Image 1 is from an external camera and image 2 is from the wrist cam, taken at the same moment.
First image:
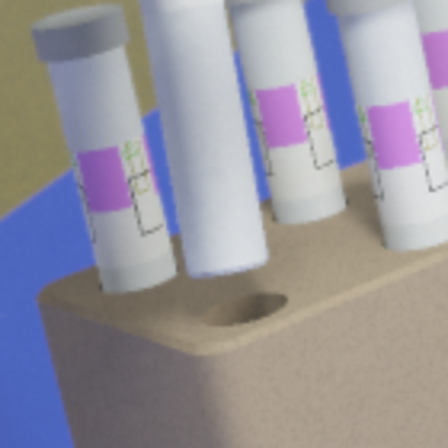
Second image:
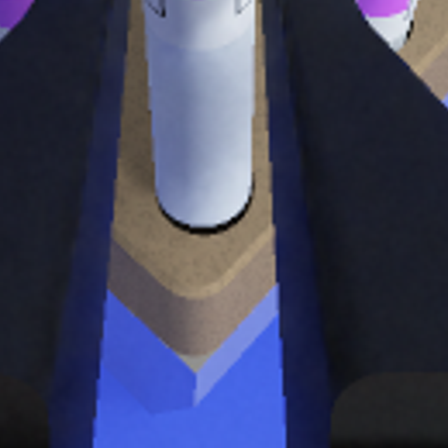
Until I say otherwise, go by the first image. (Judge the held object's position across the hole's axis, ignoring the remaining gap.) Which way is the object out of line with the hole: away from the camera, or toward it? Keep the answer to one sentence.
It is out of line toward the camera.

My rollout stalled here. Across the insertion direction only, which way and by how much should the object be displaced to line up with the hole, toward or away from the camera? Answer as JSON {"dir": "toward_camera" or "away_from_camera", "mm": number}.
{"dir": "away_from_camera", "mm": 2.8}

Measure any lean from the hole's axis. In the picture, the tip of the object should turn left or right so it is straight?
right

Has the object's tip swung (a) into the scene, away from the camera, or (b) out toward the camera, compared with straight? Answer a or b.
b

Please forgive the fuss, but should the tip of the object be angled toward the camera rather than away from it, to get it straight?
No

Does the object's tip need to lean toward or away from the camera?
It needs to lean away from the camera.

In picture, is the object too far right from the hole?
No

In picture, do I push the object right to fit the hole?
Yes

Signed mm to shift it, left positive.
-1.3 mm
